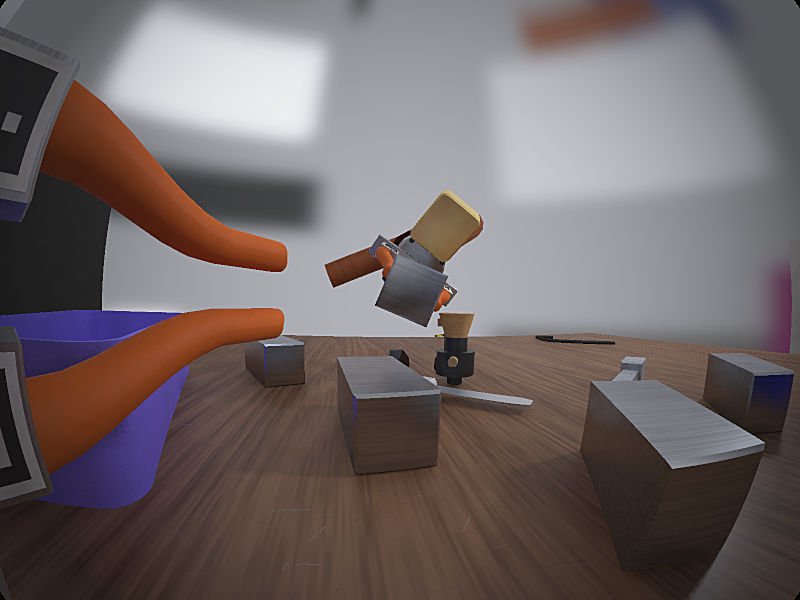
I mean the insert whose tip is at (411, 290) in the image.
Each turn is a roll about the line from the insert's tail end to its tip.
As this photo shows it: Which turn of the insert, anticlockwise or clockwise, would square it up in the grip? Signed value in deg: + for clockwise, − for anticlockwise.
+12
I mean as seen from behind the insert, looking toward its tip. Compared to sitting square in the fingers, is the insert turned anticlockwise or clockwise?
Clockwise
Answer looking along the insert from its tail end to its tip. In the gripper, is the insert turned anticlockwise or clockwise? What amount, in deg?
Clockwise, 12°
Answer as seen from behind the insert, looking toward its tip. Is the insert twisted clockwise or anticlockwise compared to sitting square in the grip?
Clockwise
